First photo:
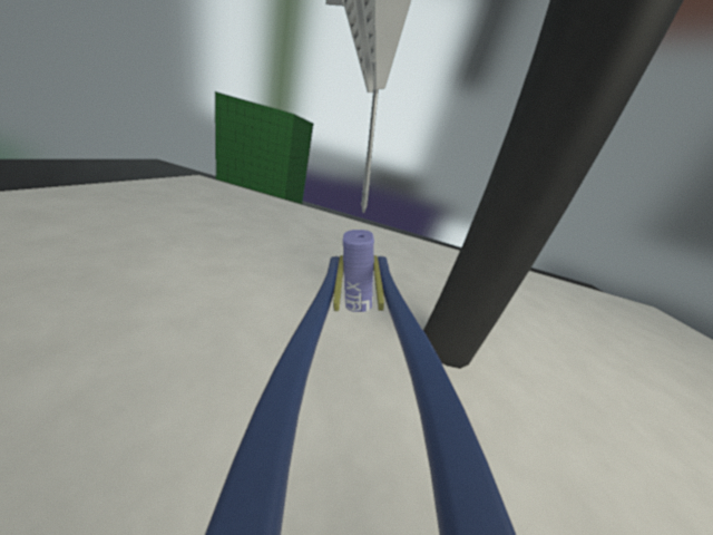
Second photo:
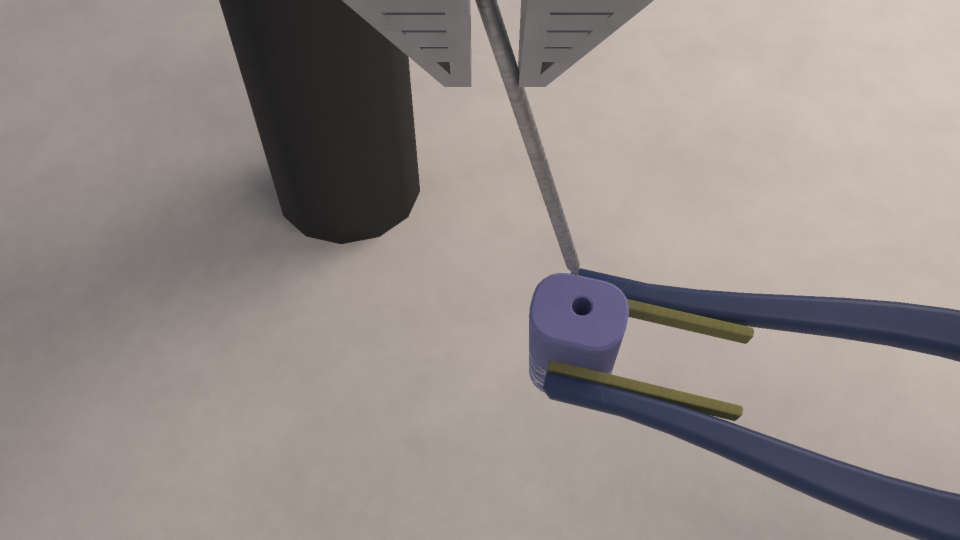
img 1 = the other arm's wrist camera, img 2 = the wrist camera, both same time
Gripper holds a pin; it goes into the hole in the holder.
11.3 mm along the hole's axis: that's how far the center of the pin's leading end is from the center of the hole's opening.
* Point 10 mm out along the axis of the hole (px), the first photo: (360, 216)
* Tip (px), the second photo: (576, 275)
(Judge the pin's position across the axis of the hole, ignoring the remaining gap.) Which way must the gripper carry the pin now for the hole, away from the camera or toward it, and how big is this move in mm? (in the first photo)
Toward the camera, 2.1 mm.
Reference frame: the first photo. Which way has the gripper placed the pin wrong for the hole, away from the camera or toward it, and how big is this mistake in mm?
Away from the camera, 2.1 mm.
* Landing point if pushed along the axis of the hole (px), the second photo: (573, 296)
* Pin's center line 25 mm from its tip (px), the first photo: (368, 159)
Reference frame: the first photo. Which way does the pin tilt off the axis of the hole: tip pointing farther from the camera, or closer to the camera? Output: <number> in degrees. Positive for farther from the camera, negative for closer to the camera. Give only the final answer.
-15
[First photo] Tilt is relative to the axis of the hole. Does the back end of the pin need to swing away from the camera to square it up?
No
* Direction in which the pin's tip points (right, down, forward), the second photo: [0.27, 0.53, 0.81]
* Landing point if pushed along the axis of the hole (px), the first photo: (363, 234)
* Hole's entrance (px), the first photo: (360, 235)
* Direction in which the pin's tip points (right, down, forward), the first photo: [-0.10, 0.97, 0.23]
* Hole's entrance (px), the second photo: (581, 305)
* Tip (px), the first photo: (363, 213)
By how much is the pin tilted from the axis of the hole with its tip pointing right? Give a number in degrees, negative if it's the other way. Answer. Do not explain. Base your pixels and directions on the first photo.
-6
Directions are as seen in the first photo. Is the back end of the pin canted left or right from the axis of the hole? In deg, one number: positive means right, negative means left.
+6
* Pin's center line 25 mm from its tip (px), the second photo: (551, 200)
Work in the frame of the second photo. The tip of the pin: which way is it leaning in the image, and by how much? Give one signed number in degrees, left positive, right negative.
-14°
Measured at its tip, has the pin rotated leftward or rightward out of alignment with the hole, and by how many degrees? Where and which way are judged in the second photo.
Rightward, 14°
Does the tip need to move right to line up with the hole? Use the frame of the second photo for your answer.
Yes
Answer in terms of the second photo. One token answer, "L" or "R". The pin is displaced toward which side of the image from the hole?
L
